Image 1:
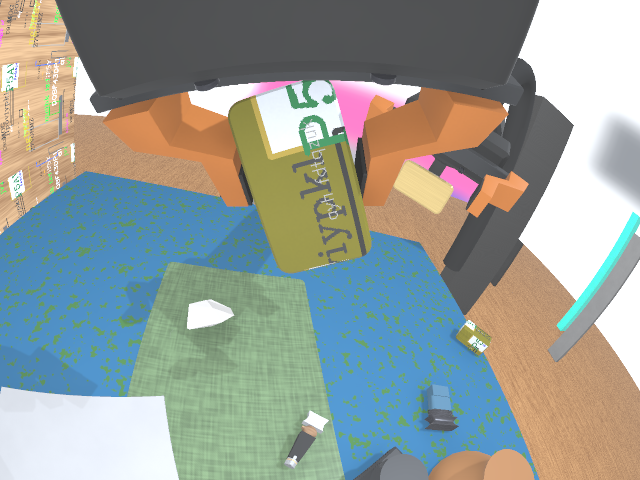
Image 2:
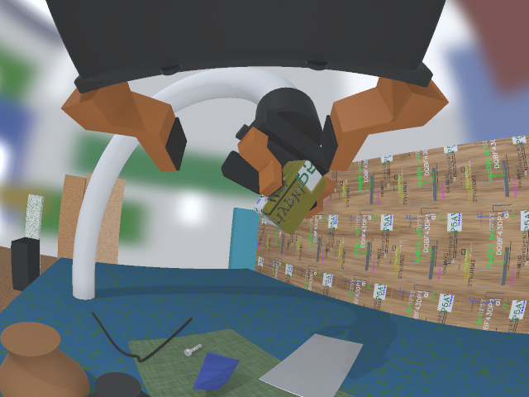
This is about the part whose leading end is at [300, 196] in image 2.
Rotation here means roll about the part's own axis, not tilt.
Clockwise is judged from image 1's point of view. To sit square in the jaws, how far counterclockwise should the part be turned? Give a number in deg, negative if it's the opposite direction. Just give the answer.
-15
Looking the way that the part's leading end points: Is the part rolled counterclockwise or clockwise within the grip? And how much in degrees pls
counterclockwise, 15°
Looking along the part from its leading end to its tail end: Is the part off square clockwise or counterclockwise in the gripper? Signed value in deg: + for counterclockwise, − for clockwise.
-15
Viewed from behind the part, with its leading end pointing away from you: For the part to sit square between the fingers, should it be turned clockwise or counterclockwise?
clockwise
